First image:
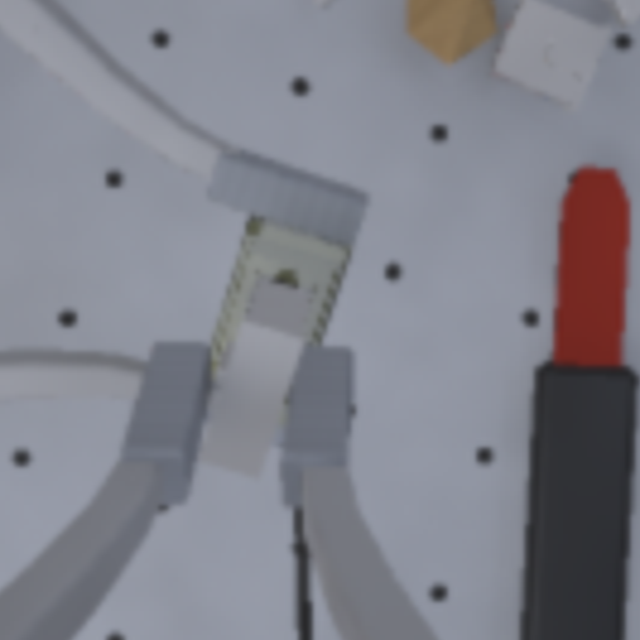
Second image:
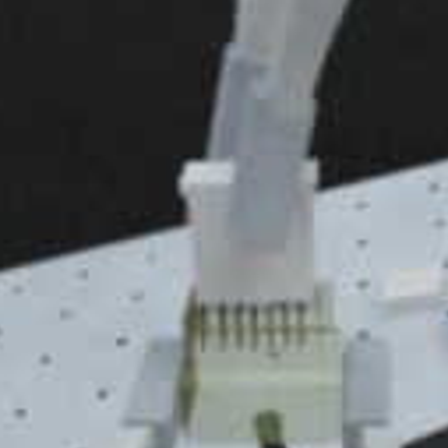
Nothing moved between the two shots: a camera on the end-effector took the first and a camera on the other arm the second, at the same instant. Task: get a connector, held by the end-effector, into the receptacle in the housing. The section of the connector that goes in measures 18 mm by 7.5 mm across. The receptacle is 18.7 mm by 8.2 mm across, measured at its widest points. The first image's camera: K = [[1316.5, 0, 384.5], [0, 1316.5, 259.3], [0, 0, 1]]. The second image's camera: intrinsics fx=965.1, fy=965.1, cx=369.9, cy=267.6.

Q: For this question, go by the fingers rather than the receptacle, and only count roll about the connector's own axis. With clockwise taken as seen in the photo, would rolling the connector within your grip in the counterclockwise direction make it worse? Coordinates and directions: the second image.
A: No
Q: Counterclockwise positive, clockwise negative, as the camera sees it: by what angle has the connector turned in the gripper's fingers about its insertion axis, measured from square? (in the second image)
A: -17°
